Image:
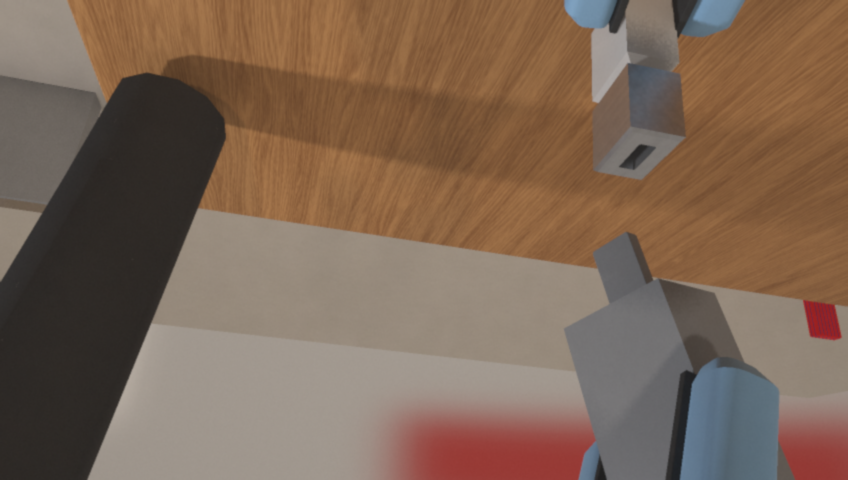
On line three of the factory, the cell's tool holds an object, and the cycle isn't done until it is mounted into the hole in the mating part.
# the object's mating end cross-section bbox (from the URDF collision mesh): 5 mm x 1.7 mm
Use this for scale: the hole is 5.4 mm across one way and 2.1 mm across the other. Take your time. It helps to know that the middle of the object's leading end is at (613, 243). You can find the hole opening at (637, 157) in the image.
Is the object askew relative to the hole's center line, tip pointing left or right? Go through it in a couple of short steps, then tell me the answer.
Tip at (613, 243)
10 mm back along its center line: (643, 326)
If it were straight, that would be at (616, 329)
The difference has a component of 27.3 px right
At about 10.05 px/mm, that's 27.3 / 10.05 = 2.7 mm
Its rear end leans asin(2.7 / 10) = 16° that way, so its tip points left
Final answer: Left
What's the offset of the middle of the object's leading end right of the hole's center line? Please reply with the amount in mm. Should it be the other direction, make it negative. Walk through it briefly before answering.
Tip at (613, 243), hole at (637, 157)
Gap along the axis ≈ 11.1 mm
Pushed straight in, it lands at (611, 158)
Its miss has a component of 25.8 px left
Scale that way ≈ 8.86 px/mm
Offset = 25.8 / 8.86 = 2.9 mm
Final answer: -2.9
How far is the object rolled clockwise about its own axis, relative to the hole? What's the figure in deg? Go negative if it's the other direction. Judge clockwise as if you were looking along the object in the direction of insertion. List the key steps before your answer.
Across its tip, its midline runs from (596, 253) to (631, 232)
Matched to the hole, that would run from (604, 254) to (623, 231)
So it's rolled about 27° clockwise
Final answer: 27
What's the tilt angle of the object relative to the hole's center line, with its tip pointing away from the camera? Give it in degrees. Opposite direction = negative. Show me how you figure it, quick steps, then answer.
If it were straight, the object would be seen about 66° from end-on
It's seen about 65° from end-on
Its rear end leans 66 - 65 = 1° toward the camera, so its tip points away from the camera
Final answer: 1
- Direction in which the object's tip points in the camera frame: [-0.16, -0.86, 0.49]
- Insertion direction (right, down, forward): [0.10, -0.91, 0.41]
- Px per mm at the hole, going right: 9.0
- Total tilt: 16°
